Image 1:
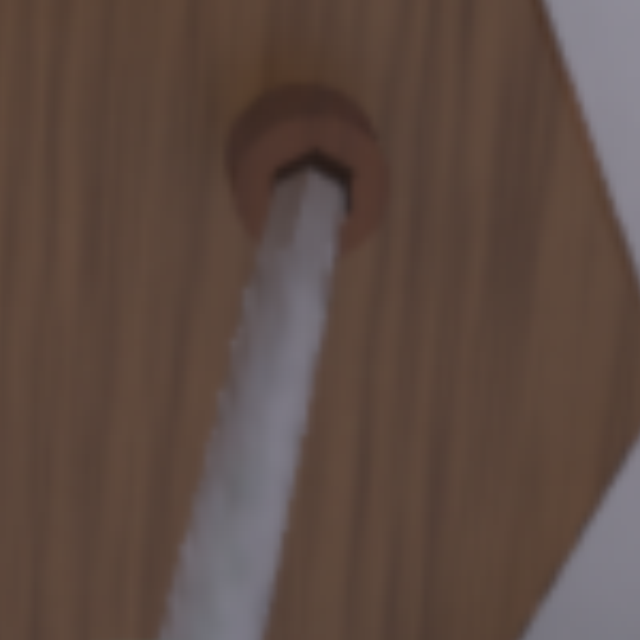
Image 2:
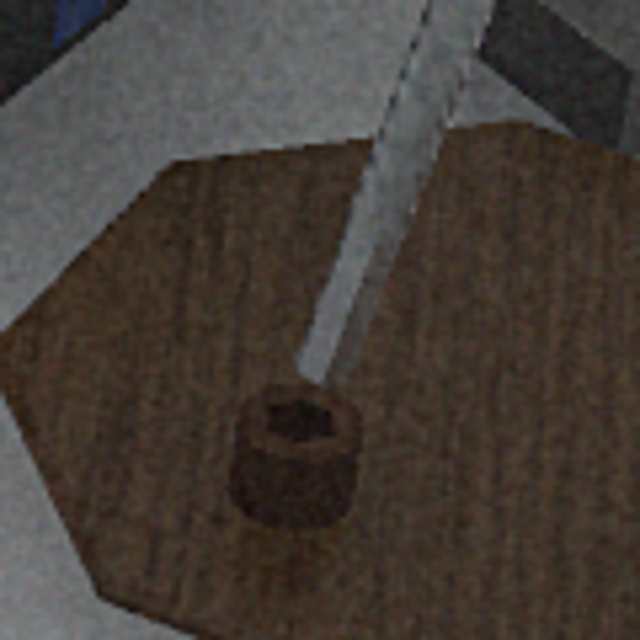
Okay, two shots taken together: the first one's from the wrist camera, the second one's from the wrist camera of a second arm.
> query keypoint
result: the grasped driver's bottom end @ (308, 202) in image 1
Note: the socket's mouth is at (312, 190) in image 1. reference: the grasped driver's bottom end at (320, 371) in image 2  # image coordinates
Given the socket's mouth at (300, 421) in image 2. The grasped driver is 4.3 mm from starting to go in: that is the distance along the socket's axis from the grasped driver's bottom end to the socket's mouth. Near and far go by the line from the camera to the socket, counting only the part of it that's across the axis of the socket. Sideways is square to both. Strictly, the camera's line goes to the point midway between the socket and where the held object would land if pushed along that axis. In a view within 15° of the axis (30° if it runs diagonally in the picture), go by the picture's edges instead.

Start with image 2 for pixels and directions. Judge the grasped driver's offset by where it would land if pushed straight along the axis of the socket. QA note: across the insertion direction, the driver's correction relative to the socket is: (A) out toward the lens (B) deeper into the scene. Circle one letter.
B
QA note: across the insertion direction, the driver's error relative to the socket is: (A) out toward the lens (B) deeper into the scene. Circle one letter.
A
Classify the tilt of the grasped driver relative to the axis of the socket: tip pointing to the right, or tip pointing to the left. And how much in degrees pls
11° left
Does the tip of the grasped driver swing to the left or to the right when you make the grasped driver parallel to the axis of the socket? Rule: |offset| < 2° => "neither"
Right
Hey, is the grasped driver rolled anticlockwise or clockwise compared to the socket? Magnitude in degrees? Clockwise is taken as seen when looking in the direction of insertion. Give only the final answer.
2° anticlockwise
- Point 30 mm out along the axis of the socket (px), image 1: (400, 456)
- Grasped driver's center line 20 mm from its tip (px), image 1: (269, 380)
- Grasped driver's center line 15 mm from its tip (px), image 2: (404, 151)
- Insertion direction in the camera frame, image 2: [0.00, 0.73, 0.69]
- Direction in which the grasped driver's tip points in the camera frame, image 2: [-0.18, 0.71, 0.68]
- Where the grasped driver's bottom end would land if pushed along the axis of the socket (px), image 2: (312, 432)
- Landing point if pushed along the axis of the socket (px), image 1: (298, 170)
